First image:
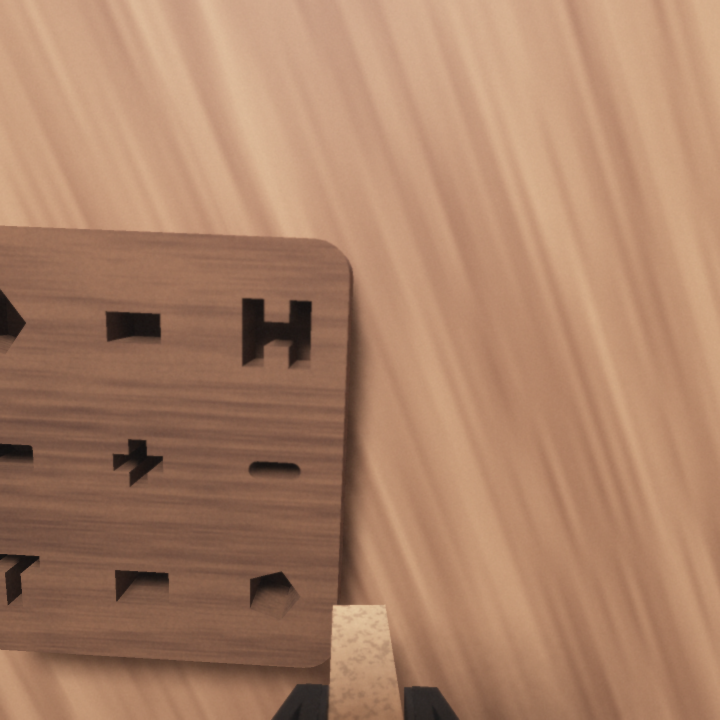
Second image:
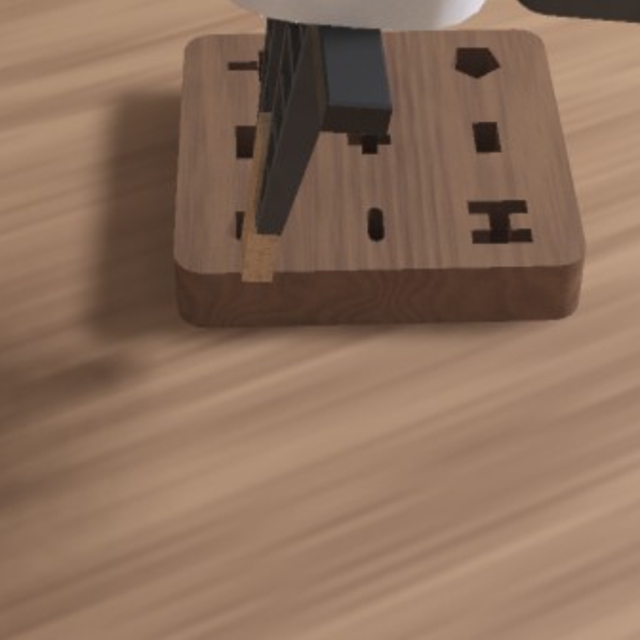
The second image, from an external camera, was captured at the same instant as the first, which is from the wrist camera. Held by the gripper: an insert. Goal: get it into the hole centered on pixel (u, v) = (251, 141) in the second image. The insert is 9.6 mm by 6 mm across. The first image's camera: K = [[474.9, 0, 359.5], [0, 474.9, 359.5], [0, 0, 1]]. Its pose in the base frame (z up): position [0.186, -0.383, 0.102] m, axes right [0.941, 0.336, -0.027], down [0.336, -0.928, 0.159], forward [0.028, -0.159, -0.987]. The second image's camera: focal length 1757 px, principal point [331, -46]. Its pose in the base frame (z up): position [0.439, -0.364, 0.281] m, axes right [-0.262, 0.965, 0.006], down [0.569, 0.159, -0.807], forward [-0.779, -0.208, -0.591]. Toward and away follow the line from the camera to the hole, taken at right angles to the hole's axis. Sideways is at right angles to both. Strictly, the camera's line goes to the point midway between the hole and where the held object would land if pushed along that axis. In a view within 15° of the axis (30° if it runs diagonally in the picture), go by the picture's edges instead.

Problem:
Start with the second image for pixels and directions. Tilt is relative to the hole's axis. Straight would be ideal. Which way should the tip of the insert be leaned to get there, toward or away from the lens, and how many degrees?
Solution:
Toward the lens, 3°

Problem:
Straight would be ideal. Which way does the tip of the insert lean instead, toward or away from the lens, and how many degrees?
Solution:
Away from the lens, 3°

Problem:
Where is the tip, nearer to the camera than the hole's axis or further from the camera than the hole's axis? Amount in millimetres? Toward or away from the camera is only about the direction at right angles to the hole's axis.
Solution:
nearer, 43.8 mm

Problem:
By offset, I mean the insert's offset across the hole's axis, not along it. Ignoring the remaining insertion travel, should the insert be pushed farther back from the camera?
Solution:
Yes.

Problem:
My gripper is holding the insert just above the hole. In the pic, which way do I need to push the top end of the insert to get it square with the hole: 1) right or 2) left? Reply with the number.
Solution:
2

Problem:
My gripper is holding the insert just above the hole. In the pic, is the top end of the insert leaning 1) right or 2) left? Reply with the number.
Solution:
1

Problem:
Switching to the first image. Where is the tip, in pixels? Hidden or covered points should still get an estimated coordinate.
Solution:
[359, 620]

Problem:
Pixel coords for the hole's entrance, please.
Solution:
[142, 587]

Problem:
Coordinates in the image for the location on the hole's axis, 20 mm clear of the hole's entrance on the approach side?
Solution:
[82, 667]

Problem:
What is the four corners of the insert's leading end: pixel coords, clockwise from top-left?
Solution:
[332, 604], [385, 604], [384, 635], [332, 636]

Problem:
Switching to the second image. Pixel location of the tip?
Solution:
[255, 263]

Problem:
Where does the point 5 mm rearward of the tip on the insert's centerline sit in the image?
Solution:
[258, 247]

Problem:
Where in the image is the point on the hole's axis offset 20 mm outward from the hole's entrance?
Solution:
[249, 73]

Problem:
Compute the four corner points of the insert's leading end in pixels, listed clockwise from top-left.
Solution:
[240, 244], [269, 245], [271, 282], [241, 281]

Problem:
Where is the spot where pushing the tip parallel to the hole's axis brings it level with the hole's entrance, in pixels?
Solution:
[256, 288]

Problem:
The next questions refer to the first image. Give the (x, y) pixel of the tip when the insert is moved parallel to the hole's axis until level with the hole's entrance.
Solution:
[360, 595]
